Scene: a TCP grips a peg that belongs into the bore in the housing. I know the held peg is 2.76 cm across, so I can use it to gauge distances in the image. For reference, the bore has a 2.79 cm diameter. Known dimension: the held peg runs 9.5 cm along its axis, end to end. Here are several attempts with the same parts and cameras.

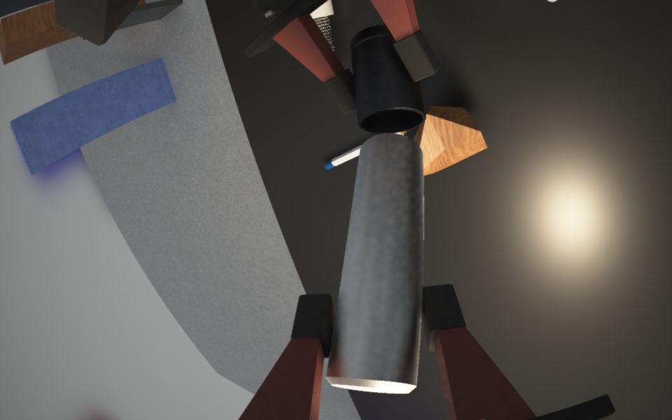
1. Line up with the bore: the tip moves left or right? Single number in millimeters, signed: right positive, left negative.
2.0

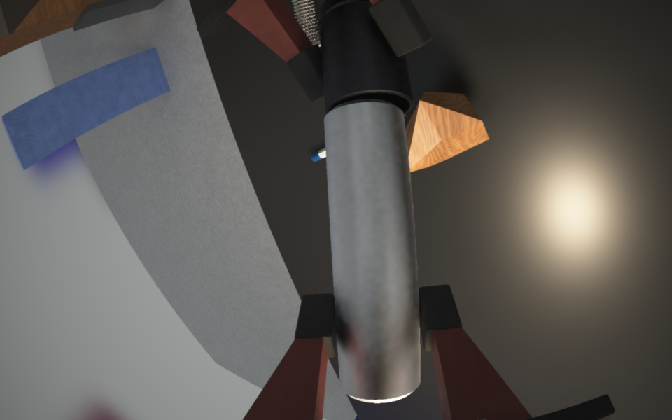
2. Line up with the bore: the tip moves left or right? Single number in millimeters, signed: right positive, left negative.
2.4

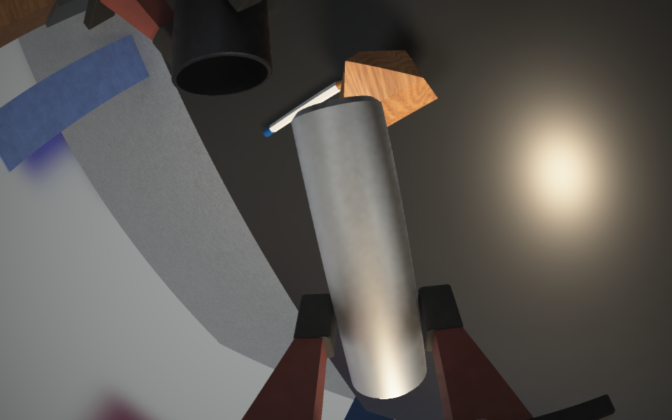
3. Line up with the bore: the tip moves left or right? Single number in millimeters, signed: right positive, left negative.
-32.7

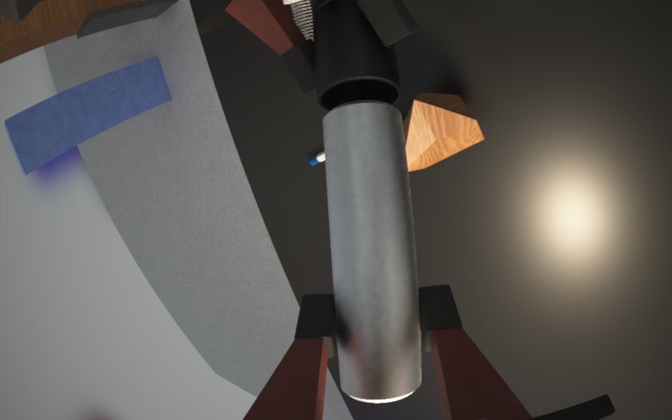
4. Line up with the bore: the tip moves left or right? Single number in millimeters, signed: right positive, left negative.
0.0
